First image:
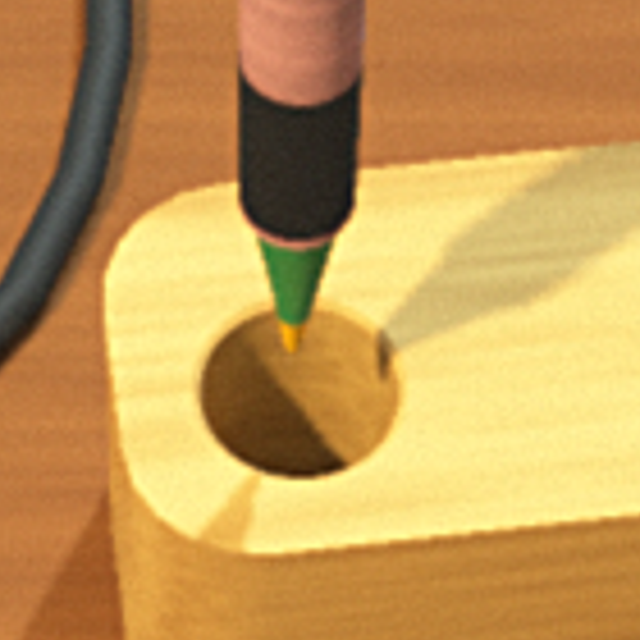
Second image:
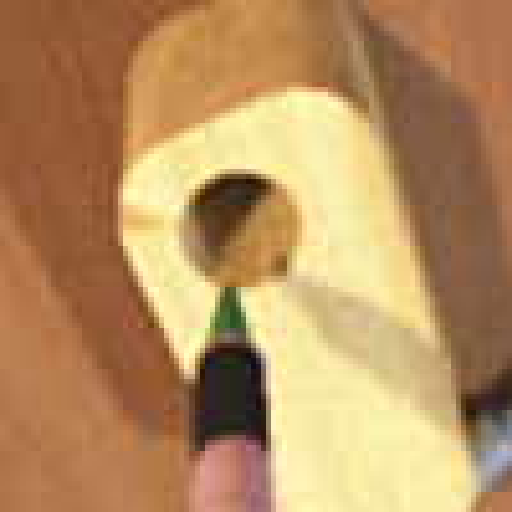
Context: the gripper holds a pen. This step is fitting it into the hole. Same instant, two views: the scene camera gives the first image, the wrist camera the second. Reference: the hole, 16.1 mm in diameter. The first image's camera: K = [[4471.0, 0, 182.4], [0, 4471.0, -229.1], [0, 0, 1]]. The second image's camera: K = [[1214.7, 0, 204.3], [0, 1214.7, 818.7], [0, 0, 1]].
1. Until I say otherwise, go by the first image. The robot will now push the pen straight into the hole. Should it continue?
Yes. It's lined up and straight, so guide it straight in.
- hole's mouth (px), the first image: (299, 387)
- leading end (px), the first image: (292, 348)
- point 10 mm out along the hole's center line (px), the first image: (301, 320)
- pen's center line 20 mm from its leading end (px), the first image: (296, 205)
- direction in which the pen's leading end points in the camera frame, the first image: [0.00, 0.63, 0.77]
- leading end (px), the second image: (227, 270)
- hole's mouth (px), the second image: (239, 235)
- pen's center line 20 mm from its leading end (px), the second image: (230, 364)
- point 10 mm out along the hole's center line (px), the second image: (241, 277)
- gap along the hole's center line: 8.6 mm
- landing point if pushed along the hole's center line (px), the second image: (226, 233)
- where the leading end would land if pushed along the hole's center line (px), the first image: (291, 406)
